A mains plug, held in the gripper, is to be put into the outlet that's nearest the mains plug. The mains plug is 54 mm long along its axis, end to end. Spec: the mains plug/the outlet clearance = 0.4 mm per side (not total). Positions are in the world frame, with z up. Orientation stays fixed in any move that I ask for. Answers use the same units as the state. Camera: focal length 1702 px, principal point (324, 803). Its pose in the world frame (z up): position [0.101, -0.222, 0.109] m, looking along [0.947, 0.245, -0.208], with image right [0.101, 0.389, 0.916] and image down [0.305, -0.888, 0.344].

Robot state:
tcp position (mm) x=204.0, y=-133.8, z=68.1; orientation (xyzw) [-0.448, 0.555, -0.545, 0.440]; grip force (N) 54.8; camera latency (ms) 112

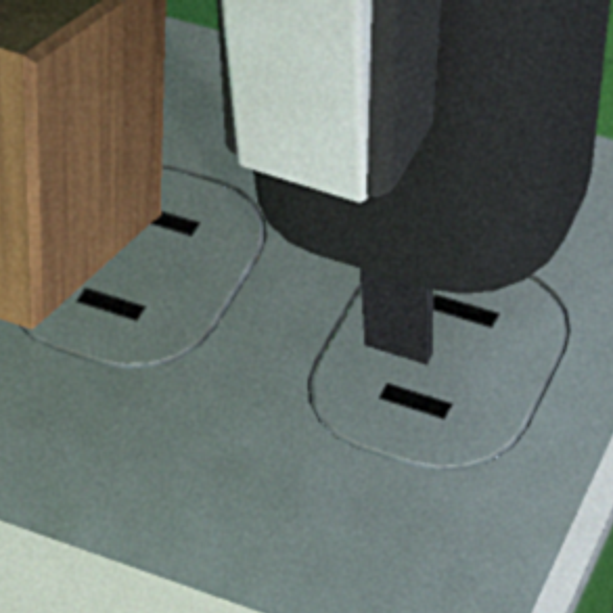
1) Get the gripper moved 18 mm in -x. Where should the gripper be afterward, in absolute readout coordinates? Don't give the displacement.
x=186.0, y=-133.8, z=68.1
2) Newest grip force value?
54.8 N
